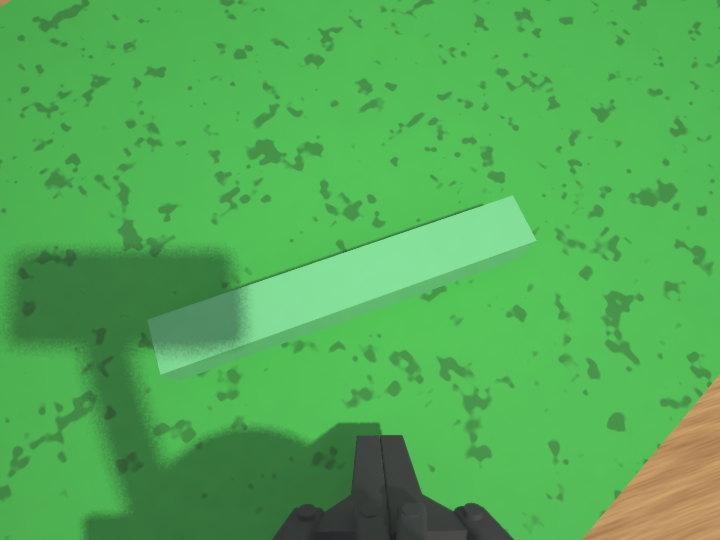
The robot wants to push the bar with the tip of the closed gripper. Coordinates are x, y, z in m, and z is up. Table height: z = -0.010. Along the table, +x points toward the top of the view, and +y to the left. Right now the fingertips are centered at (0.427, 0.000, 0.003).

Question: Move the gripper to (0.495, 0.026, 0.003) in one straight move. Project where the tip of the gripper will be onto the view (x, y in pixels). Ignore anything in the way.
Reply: (306, 267)

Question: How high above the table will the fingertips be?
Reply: 0.013 m

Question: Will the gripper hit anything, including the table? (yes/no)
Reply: yes

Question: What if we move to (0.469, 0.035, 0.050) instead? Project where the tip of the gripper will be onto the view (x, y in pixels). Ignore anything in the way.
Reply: (253, 303)

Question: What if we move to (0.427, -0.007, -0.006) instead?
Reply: (397, 460)

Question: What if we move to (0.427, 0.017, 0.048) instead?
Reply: (316, 477)
